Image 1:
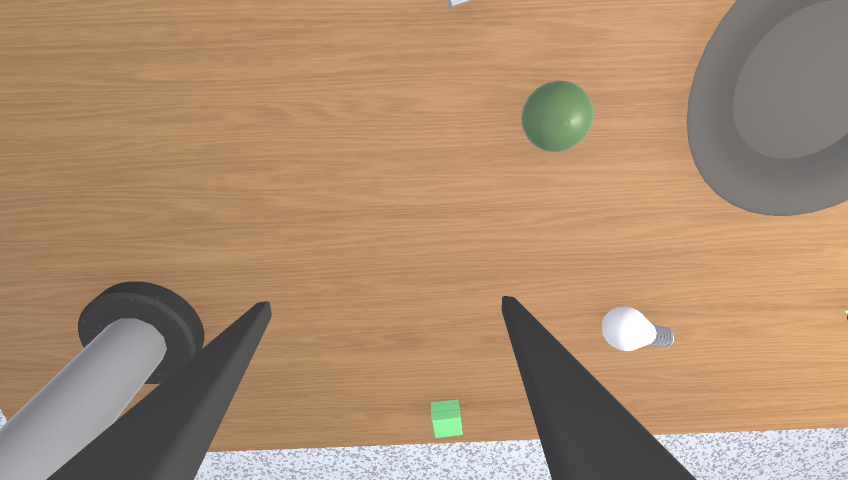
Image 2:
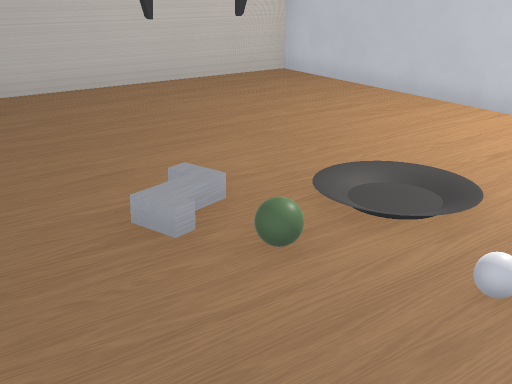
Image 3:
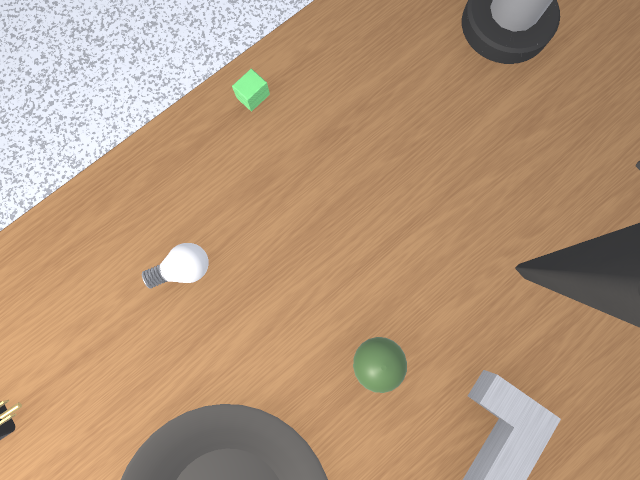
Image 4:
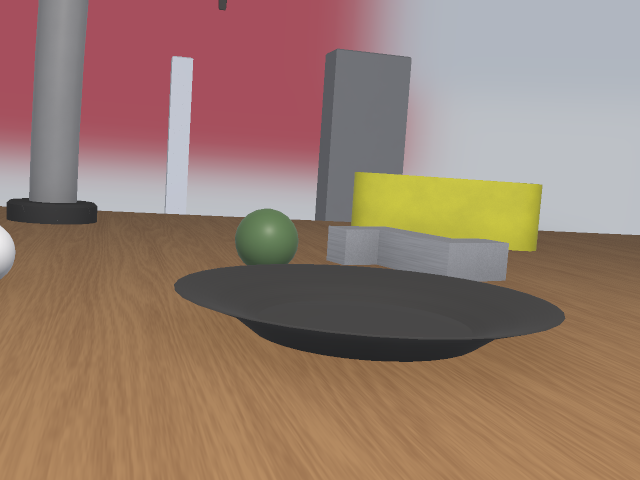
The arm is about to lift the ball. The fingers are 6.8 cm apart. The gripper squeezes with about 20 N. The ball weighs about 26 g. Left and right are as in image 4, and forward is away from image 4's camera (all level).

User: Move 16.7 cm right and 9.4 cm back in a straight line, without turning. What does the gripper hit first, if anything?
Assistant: Nothing
